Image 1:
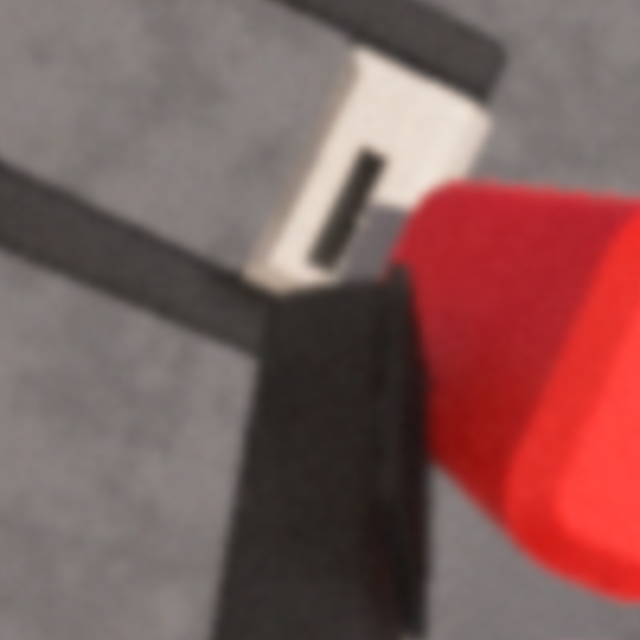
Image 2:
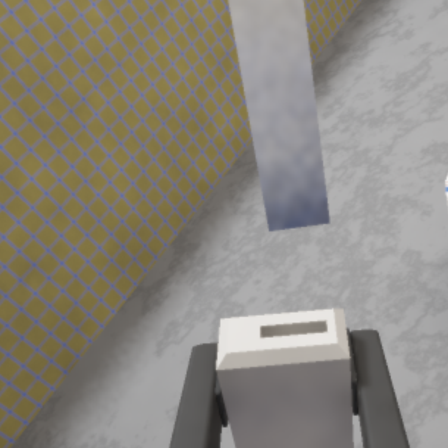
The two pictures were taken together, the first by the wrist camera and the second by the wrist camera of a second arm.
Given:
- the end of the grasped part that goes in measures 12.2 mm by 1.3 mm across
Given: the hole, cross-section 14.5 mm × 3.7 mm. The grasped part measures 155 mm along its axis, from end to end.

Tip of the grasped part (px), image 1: (349, 257)
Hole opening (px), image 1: (346, 210)
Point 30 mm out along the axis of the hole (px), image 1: (319, 208)
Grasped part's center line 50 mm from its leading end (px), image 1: (404, 282)
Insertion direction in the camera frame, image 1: [-0.01, 0.10, 0.99]
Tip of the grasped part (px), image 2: (299, 226)
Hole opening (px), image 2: (293, 329)
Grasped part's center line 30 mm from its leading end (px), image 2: (276, 71)
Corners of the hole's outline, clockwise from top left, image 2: (260, 325), (326, 320), (327, 332), (260, 338)
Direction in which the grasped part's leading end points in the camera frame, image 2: [0.12, 0.87, 0.48]
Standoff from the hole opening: 24 mm
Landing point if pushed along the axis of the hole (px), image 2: (308, 313)
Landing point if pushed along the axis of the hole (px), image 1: (368, 255)
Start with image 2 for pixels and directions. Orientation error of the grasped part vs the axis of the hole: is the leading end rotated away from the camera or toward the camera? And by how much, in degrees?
Toward, 10°
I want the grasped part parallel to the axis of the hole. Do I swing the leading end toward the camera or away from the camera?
Away
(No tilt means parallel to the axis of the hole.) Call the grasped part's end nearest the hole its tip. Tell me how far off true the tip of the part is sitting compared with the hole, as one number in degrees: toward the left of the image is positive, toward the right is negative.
-2°
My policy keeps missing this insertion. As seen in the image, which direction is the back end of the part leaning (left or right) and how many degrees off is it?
Left, 2 degrees
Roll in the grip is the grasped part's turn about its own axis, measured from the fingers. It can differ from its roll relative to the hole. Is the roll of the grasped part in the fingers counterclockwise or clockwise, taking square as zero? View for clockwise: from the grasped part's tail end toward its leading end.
Clockwise
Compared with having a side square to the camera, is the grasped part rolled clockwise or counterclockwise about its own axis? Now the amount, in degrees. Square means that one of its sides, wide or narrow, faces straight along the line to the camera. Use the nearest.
Clockwise, 2°
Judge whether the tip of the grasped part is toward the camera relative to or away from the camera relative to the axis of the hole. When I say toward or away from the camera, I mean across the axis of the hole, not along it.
Away
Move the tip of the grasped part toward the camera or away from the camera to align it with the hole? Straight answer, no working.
Toward
